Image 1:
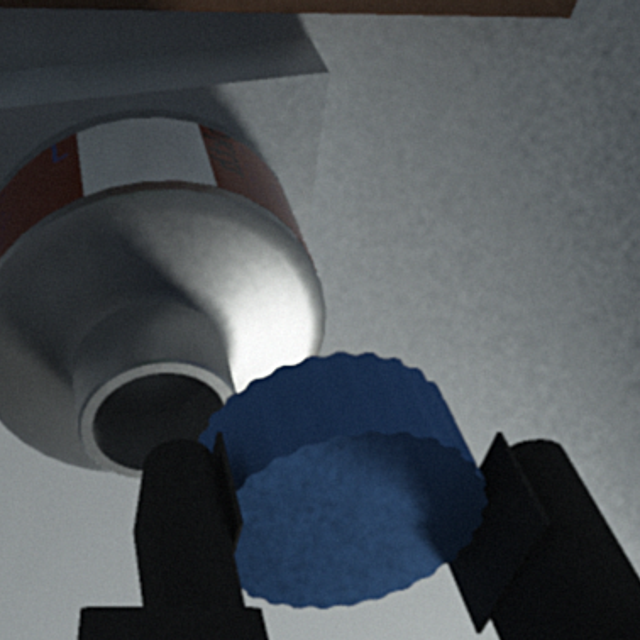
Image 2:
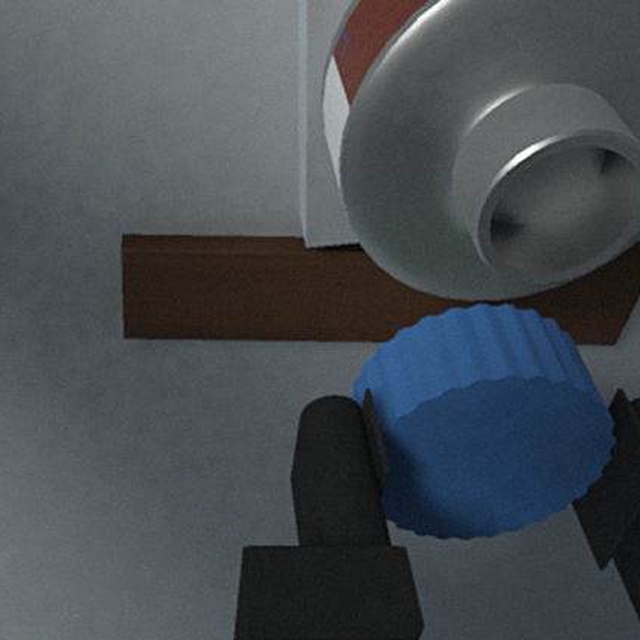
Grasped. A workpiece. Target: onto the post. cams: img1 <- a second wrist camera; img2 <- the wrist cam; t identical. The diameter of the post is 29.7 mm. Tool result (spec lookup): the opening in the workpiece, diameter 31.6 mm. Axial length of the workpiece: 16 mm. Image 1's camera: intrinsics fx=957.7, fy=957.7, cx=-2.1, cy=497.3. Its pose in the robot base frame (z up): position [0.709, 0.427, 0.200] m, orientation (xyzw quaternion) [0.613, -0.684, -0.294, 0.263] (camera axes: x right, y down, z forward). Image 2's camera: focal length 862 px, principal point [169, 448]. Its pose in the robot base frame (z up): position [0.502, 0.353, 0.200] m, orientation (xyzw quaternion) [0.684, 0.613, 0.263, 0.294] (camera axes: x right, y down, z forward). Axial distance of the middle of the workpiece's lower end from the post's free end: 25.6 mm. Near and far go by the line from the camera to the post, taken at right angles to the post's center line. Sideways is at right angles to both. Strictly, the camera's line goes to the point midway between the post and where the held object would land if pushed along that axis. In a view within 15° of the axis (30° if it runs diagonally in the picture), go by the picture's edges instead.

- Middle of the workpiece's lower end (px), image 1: [318, 449]
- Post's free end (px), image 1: [158, 424]
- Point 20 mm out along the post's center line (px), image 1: [172, 504]
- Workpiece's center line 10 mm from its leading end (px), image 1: [334, 497]
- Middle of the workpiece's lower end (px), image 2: [461, 394]
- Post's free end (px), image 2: [563, 213]
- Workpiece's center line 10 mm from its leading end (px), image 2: [476, 437]
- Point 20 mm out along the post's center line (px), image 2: [604, 283]
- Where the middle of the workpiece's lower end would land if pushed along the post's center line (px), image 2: [429, 300]
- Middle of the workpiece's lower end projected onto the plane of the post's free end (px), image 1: [284, 344]
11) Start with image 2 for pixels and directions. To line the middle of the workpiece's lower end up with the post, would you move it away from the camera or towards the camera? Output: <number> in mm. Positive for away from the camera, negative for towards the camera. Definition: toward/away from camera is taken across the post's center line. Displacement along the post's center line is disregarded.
-4.8
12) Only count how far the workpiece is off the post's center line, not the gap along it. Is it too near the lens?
No
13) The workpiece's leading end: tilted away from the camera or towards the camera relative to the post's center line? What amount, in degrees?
0°
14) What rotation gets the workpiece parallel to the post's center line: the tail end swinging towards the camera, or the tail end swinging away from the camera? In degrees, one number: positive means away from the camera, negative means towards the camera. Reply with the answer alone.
0
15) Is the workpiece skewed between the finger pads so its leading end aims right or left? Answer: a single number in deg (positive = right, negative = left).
0
